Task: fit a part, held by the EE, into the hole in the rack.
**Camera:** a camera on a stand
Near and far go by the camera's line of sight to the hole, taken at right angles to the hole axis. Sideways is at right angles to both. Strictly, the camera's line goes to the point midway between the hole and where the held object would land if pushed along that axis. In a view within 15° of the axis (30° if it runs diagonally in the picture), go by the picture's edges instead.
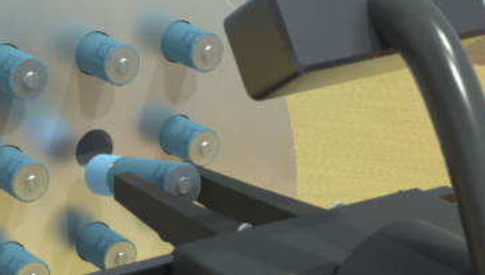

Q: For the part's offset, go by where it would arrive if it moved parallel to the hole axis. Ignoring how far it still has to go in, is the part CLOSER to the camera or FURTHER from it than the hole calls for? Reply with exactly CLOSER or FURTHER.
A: CLOSER
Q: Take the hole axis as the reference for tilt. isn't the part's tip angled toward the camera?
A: no
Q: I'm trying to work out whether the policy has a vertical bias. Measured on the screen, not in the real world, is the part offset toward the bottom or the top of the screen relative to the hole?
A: Bottom
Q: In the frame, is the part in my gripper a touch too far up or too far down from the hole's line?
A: down
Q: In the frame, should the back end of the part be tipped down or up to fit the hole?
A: down
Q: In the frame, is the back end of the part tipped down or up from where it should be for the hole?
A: up
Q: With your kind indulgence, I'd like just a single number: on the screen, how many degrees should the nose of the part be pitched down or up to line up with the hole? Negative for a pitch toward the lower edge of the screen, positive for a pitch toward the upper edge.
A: +11°
